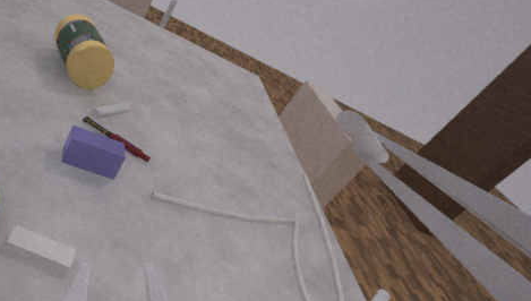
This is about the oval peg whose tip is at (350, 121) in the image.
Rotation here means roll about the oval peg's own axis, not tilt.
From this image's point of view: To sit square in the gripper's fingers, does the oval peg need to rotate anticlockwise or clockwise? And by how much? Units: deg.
clockwise, 5°
